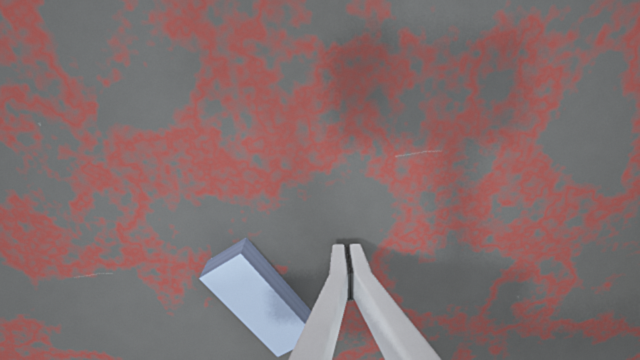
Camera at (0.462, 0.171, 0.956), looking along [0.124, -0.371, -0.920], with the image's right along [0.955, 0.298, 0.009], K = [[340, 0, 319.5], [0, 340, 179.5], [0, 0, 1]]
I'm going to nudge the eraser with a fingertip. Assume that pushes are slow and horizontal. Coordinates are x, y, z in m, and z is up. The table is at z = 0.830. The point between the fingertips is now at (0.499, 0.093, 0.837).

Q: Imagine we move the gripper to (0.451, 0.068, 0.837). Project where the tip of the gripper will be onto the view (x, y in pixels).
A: (221, 275)

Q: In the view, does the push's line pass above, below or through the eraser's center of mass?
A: Above it

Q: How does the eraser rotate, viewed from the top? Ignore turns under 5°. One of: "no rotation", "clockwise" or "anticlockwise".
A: anticlockwise
